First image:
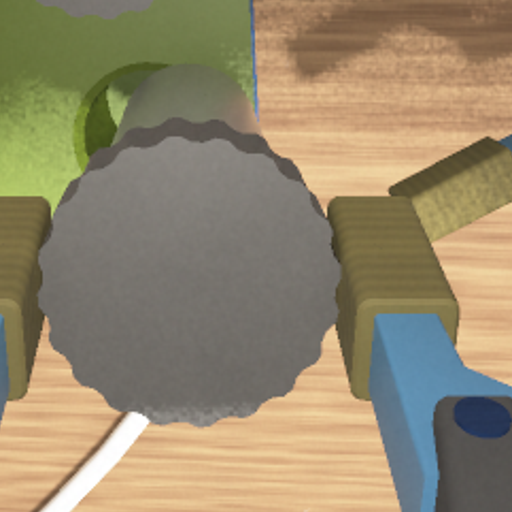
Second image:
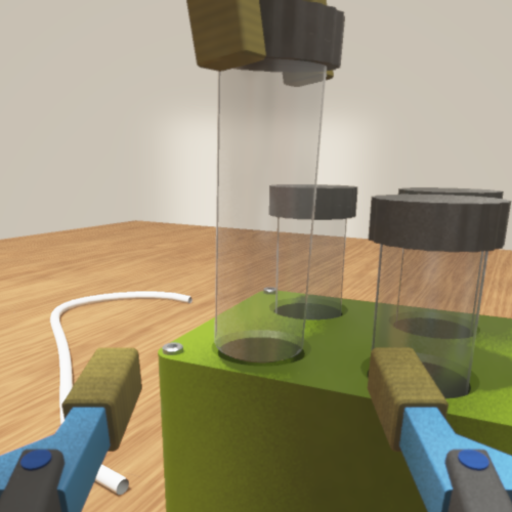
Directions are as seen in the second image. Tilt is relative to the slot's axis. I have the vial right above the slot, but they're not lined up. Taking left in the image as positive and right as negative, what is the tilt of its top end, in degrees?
-2°
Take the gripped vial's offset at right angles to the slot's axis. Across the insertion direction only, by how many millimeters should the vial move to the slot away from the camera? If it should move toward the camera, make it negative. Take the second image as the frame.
+8.8 mm
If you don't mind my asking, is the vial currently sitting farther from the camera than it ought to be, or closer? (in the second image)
closer
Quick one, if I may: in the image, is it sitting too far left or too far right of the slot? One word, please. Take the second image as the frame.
left
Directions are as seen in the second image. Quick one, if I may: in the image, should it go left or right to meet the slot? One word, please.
right
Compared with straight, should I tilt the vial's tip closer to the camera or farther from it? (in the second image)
Closer to the camera.
